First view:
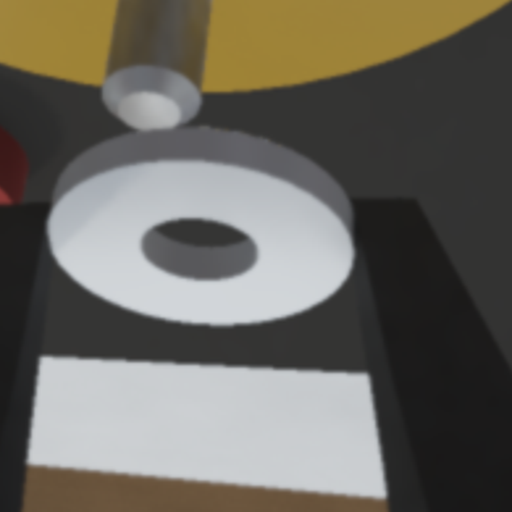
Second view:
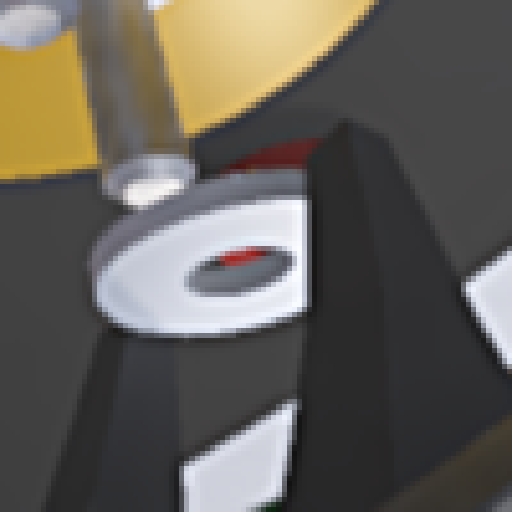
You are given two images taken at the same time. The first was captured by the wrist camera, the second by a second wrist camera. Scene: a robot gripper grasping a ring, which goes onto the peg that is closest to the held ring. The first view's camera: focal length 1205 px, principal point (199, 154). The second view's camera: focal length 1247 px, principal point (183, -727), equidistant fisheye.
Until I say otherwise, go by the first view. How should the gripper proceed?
Shift the ring 7.0 mm left and 2.5 mm towards the camera. Then guide it straight on.
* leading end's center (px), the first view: (202, 216)
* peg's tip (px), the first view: (149, 112)
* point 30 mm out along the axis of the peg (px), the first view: (113, 364)
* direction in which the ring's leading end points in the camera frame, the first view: [0.09, -0.81, 0.59]
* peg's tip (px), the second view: (153, 192)
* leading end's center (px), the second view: (231, 242)
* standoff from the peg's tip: 10.8 mm
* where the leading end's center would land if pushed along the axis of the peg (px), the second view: (210, 169)
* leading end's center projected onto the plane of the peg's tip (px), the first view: (211, 134)
